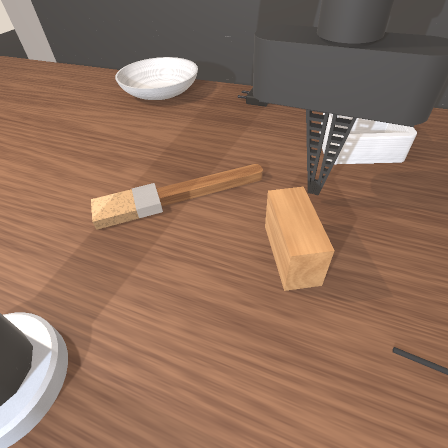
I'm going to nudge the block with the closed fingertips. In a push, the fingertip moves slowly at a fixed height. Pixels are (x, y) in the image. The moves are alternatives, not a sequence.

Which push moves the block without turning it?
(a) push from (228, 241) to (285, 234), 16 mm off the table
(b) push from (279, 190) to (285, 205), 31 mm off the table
(b)
